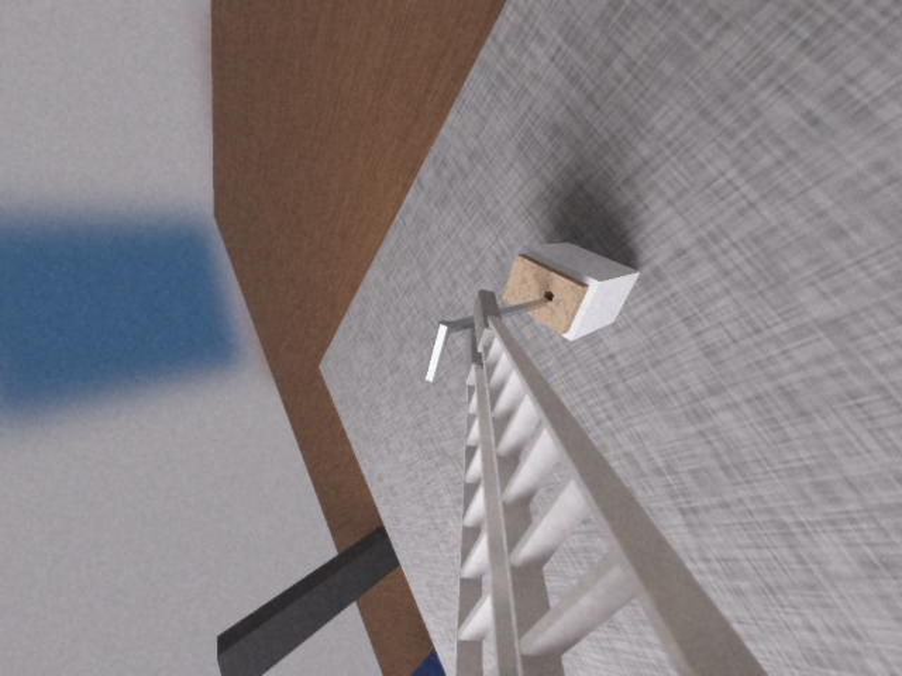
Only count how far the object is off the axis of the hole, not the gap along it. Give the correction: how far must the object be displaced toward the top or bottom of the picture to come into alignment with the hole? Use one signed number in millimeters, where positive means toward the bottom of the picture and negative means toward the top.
-3 mm
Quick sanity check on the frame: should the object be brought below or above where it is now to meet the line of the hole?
Above
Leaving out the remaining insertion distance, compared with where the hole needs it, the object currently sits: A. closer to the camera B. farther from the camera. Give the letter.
B
